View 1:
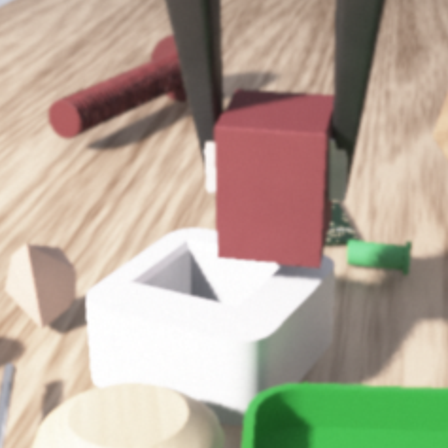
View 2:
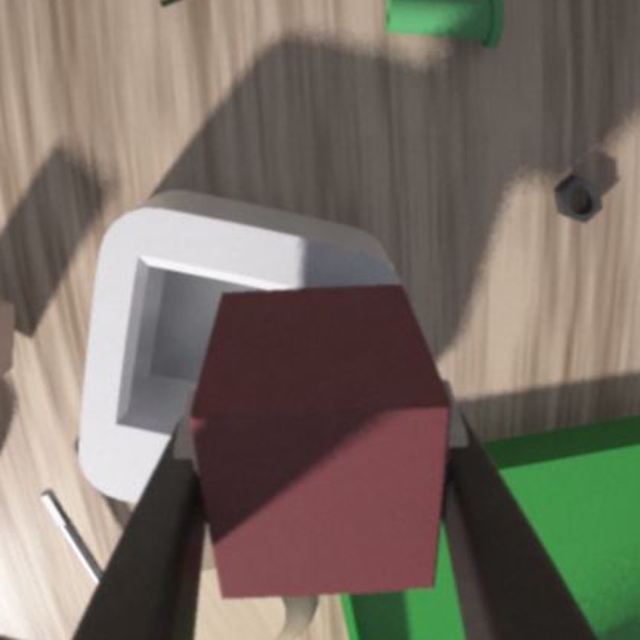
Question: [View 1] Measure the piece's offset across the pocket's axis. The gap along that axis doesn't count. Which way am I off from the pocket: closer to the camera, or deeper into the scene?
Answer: Closer to the camera.
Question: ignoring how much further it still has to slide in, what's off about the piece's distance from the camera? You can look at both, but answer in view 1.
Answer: it's too close
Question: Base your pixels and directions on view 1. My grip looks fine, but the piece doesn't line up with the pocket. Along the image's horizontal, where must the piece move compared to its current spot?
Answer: To the left of it.
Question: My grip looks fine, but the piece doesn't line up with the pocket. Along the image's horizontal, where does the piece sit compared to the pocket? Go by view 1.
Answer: To the right of it.
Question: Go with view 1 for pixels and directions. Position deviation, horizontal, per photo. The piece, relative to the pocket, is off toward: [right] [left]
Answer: Right
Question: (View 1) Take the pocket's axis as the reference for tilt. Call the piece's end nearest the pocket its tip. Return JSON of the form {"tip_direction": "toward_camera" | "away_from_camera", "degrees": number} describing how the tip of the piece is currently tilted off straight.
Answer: {"tip_direction": "away_from_camera", "degrees": 5}
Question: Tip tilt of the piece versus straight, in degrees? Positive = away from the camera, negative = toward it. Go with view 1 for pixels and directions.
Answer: +5°
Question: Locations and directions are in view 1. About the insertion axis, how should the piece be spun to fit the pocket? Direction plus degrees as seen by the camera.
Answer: CW 16°
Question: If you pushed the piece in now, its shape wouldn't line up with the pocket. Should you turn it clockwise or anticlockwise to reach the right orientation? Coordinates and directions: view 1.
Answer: Turn it clockwise.
